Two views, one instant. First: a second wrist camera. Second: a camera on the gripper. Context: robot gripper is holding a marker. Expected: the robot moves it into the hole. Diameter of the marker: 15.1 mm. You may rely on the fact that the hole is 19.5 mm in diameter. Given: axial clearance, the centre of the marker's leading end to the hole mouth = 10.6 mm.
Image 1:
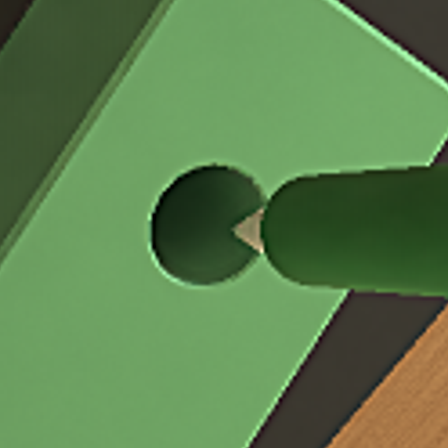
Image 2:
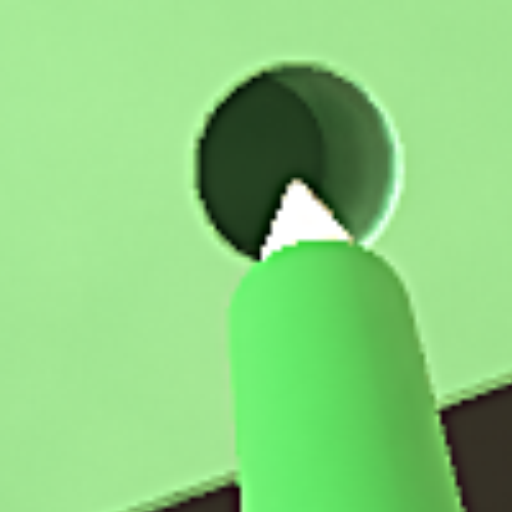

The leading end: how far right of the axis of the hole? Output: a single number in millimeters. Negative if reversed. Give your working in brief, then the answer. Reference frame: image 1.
Leading end at [238, 230], hole at [209, 226]
Gap along the axis ≈ 10.6 mm
Pushed straight in, it lands at [211, 212]
Its miss has a component of 2.2 px right
Scale that way ≈ 6.06 px/mm
Offset = 2.2 / 6.06 = 0.4 mm
Final answer: 0.4

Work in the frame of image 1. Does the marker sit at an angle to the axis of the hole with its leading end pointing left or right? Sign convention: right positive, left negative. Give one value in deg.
5

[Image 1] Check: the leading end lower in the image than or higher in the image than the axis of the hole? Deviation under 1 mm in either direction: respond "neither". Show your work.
Leading end at [238, 230], hole at [209, 226]
Gap along the axis ≈ 10.6 mm
Pushed straight in, it lands at [211, 212]
Its miss has a component of 14.1 px up in the image
Scale that way ≈ 6.13 px/mm
Offset = 14.1 / 6.13 = 2.3 mm
Final answer: Higher

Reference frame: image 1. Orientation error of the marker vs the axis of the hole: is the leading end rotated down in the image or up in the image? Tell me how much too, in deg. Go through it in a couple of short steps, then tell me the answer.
Leading end at [238, 230]
50 mm back along its center line: [352, 230]
If it were straight, that would be at [390, 334]
The difference has a component of 104.4 px up in the image
At about 7.32 px/mm, that's 104.4 / 7.32 = 14.3 mm
Its rear end leans asin(14.3 / 50) = 17° that way, so its leading end points down in the image
Final answer: Down, 17 deg

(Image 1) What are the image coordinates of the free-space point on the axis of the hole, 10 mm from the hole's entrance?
[235, 244]

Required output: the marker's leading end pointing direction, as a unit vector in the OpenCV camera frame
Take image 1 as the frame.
[-0.39, 0.00, 0.92]

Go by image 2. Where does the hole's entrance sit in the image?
[297, 168]

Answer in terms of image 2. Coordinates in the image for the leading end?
[297, 190]

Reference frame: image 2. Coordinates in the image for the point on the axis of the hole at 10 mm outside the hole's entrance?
[313, 171]

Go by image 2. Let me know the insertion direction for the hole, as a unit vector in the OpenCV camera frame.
[-0.09, -0.13, 0.99]

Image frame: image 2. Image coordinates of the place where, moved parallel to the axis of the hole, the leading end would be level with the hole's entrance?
[281, 187]
